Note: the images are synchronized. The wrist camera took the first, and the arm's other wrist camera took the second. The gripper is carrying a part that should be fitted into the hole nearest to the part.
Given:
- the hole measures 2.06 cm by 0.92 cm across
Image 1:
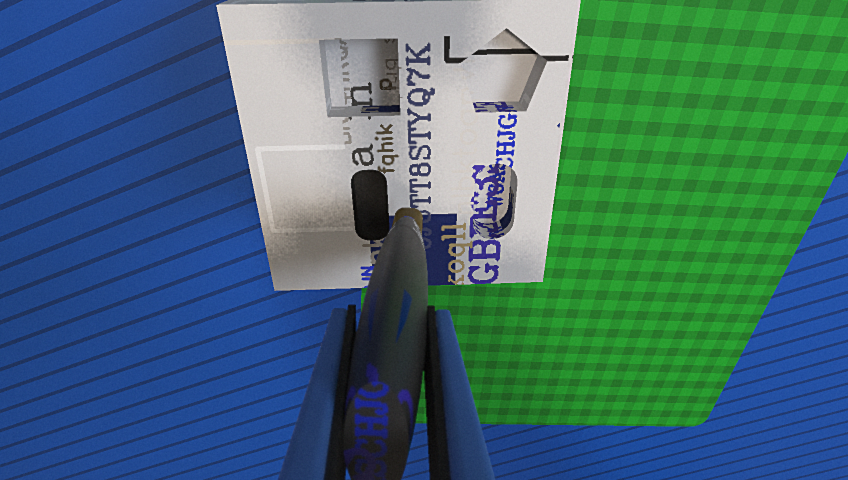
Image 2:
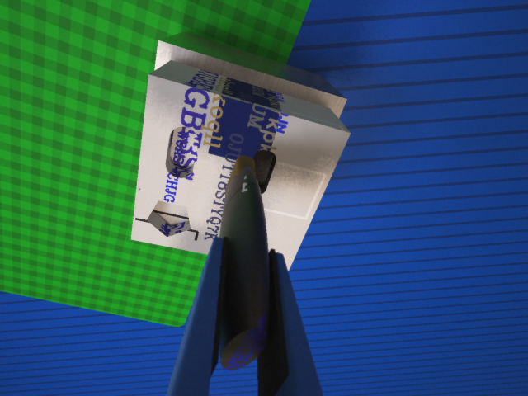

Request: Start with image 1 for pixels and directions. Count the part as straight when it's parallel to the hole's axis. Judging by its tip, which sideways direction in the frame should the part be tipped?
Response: Left
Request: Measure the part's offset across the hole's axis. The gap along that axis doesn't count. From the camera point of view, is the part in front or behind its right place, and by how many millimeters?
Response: Behind, 2 mm
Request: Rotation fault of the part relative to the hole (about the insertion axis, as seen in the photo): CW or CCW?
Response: CW
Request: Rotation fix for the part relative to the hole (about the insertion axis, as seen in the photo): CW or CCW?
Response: CCW
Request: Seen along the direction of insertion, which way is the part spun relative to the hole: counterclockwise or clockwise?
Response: It's spun clockwise.
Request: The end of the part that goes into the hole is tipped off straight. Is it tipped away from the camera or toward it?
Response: away
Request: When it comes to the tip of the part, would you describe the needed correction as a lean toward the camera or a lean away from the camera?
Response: Toward
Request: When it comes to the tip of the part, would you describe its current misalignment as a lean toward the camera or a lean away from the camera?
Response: Away
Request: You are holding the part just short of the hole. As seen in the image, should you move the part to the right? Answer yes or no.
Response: No
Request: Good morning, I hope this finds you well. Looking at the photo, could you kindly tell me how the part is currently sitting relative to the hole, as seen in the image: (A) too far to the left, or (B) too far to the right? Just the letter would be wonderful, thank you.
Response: B
